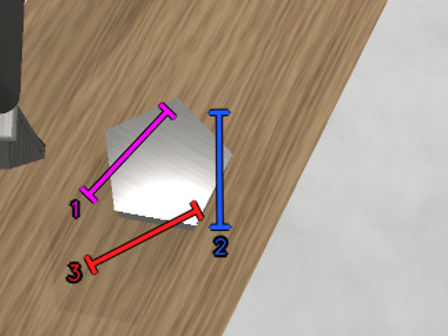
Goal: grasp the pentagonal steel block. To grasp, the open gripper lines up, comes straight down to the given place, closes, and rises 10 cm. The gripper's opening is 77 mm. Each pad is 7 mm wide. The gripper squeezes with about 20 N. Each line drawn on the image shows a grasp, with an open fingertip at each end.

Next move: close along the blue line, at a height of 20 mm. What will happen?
It slips out as the fingers close.
